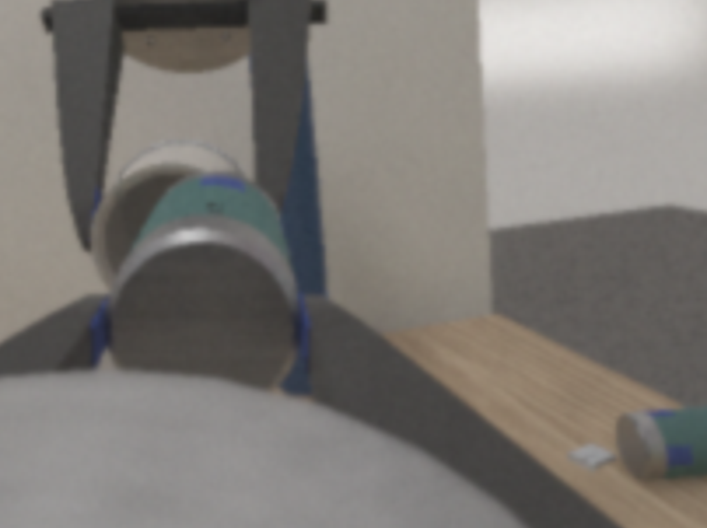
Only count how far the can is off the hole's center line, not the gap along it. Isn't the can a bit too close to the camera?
Yes
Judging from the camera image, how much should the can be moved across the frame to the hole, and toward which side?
13.3 mm toward the left
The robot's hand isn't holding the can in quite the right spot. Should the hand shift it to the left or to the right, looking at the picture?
It should shift it to the left.
